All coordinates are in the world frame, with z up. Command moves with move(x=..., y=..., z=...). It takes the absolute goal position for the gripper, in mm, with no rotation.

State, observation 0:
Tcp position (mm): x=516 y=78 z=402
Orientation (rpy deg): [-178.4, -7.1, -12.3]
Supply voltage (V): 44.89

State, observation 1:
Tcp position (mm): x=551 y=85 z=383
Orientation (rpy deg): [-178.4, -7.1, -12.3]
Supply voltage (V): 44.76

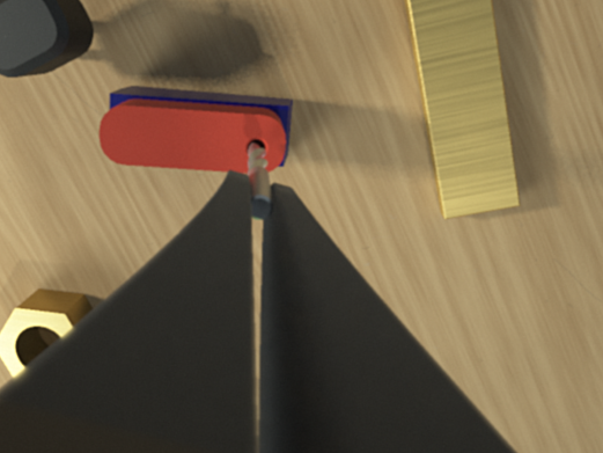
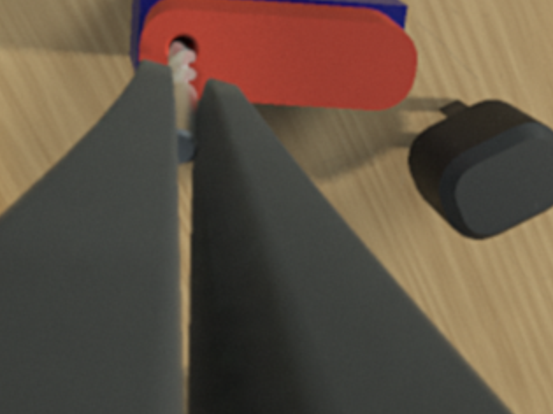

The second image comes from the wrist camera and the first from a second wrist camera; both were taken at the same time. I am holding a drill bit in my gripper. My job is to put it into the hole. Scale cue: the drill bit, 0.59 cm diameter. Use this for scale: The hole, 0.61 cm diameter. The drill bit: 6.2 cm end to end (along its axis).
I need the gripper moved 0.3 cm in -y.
move(x=551, y=82, z=383)
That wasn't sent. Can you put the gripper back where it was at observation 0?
move(x=516, y=78, z=402)
